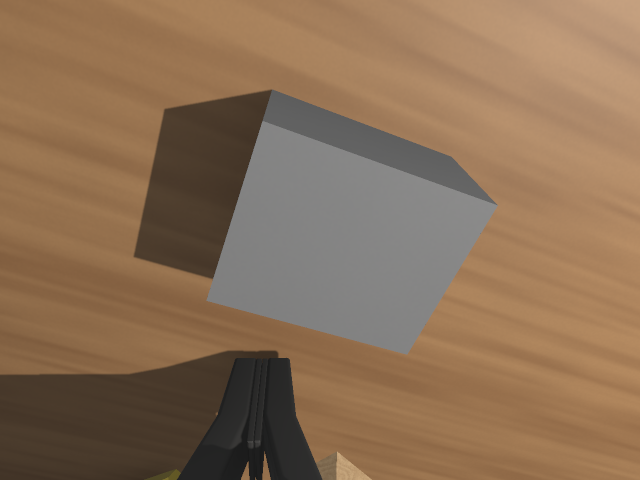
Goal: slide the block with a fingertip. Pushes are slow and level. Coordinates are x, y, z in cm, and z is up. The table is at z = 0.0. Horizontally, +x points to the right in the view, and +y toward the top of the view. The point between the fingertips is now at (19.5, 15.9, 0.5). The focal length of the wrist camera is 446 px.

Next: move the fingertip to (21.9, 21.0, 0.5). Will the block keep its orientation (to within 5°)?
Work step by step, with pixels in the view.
The push goes from (263, 377) to (347, 221).
In the view, it goes mostly up.
The center of mass is at (339, 222). Projected to the push's height, it's at (336, 204).
The push's line passes right of the center of mass.
Pushing up, right of the center of mass, turns it counterclockwise.
Answer: No.

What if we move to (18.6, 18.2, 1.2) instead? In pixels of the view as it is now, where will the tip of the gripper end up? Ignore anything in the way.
(220, 333)
